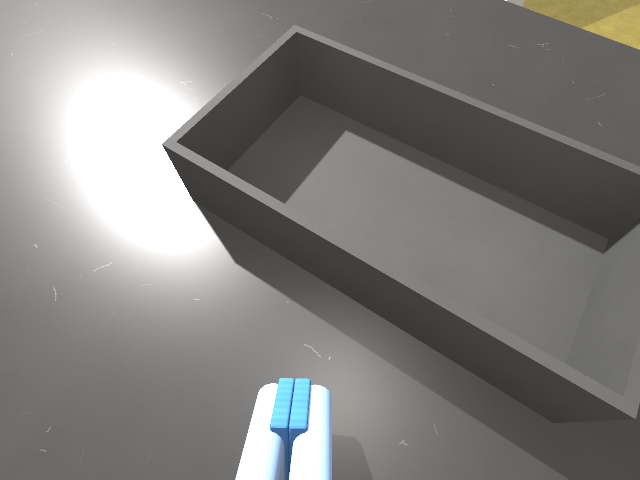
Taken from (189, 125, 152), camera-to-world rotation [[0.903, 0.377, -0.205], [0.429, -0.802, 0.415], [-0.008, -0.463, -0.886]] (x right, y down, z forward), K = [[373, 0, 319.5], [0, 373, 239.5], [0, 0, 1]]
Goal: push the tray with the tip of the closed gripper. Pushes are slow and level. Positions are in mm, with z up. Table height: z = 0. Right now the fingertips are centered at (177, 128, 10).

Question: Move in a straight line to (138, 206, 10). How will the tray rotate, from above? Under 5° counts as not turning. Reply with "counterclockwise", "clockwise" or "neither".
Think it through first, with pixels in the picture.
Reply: The push goes from (295, 408) to (298, 198).
In the picture, it goes mostly up.
The center of mass is at (402, 203). Projected to the push's height, it's at (401, 208).
The push's line passes left of the center of mass.
Pushing up, left of the center of mass, turns it clockwise.
Answer: clockwise

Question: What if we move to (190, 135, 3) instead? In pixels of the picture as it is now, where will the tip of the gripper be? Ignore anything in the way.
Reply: (339, 407)

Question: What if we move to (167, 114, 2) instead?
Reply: (254, 434)
